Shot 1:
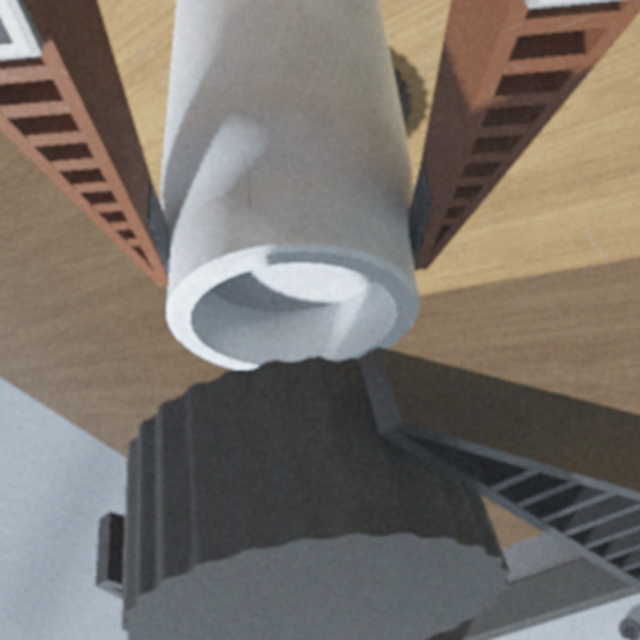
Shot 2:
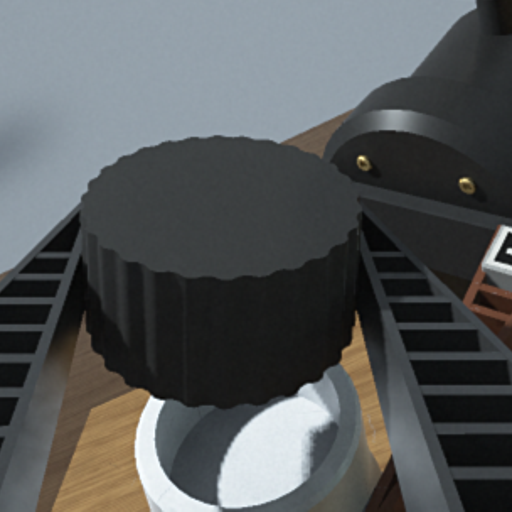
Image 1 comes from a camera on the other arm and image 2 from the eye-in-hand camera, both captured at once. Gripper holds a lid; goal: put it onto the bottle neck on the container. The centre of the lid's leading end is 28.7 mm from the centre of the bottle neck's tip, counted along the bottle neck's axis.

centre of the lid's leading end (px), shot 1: (289, 456)
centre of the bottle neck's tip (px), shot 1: (291, 322)
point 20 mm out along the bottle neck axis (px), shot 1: (296, 414)
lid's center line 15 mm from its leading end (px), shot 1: (302, 538)
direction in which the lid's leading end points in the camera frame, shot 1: [-0.08, -0.72, 0.69]
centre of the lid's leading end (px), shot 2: (220, 306)
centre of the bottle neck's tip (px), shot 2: (246, 416)
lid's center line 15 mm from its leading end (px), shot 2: (221, 244)
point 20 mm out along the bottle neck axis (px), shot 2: (229, 347)
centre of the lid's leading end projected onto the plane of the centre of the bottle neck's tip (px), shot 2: (245, 406)
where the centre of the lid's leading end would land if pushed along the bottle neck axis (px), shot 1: (283, 317)

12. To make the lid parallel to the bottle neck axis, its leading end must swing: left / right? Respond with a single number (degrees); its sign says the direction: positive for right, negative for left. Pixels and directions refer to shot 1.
+6

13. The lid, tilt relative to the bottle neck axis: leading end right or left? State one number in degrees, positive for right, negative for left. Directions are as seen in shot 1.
-6

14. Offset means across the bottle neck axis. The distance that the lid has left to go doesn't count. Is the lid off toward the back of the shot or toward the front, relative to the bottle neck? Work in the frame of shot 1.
Toward the front

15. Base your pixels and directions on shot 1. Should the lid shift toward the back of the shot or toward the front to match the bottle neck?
Toward the back

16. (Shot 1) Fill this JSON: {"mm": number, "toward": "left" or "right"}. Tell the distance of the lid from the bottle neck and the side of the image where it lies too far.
{"mm": 2, "toward": "left"}

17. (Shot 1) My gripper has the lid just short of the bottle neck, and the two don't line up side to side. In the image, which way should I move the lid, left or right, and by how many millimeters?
Right, 2 mm

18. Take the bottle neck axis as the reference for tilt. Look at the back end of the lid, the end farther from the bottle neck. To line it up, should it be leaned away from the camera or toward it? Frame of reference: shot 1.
Away

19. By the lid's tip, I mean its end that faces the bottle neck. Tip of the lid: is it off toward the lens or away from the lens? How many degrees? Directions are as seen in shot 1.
Away from the lens, 10°

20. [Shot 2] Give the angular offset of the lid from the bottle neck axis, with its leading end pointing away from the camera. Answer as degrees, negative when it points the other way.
-2
